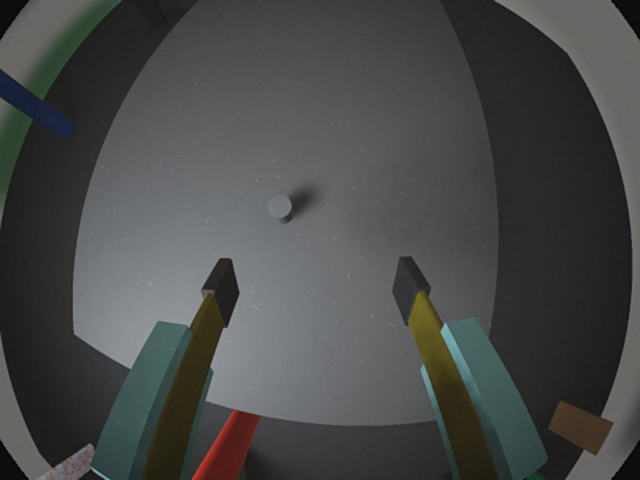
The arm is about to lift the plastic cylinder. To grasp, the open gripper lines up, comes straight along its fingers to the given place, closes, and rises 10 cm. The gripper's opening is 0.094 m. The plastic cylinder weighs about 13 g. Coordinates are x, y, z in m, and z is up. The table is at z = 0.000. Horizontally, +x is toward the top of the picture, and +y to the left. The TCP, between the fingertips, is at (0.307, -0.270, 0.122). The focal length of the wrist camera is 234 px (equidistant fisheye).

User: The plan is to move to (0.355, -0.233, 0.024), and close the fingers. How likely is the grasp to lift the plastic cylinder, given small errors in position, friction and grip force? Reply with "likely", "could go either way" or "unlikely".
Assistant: unlikely

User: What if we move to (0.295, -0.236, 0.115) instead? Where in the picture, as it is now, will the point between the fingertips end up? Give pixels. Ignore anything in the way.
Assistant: (258, 296)

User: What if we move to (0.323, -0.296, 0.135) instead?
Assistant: (364, 246)
